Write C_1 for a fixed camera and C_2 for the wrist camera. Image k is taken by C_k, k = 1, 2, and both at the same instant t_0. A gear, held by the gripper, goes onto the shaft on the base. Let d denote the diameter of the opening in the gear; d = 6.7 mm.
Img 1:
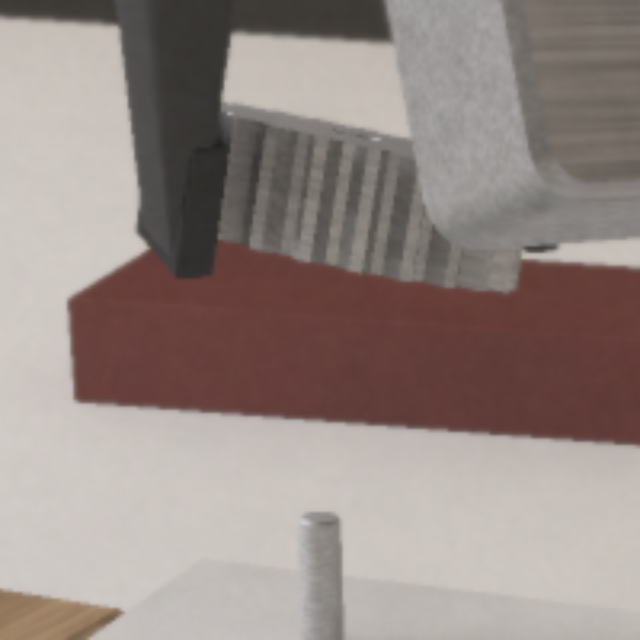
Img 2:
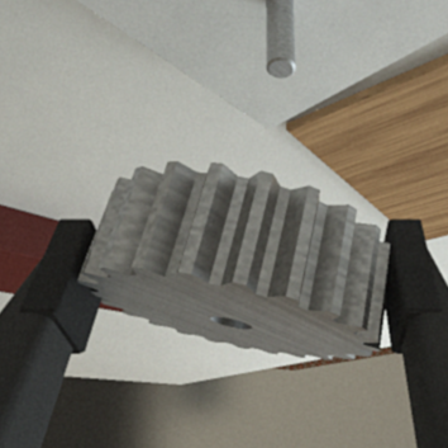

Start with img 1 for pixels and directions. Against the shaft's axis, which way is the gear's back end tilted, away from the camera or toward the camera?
away

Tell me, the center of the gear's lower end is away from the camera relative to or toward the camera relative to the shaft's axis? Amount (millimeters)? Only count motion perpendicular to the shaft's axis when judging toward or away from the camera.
away, 4.6 mm

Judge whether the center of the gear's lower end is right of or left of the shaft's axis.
right

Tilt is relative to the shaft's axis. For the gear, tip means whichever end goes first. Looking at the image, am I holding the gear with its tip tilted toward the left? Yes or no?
Yes

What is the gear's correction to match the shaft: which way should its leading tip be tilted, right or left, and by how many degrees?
Right, 11 degrees
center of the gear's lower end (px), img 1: (339, 251)
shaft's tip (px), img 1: (319, 516)
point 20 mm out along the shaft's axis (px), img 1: (315, 370)
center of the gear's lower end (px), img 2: (252, 238)
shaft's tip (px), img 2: (280, 69)
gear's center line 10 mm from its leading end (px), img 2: (238, 294)
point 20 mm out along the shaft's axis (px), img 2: (282, 157)
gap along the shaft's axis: 34.6 mm
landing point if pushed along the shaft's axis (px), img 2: (254, 78)
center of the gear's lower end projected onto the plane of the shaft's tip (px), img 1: (346, 506)
